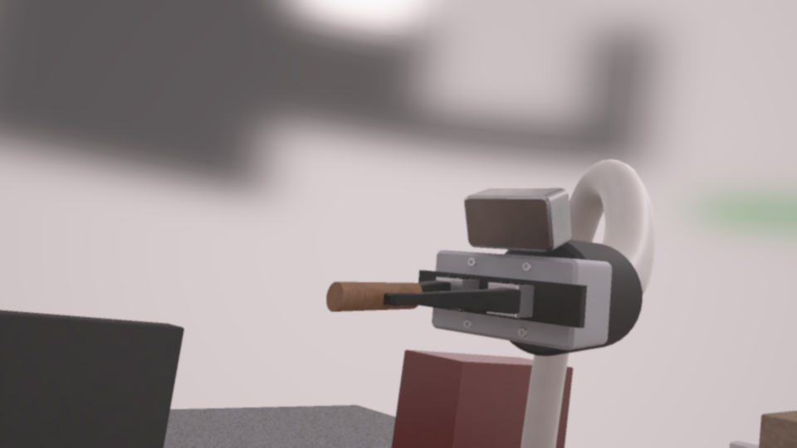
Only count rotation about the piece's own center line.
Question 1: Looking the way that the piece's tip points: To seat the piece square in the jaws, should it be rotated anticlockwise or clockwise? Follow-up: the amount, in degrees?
Clockwise, 15 degrees
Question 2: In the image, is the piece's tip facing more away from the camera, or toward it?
Toward
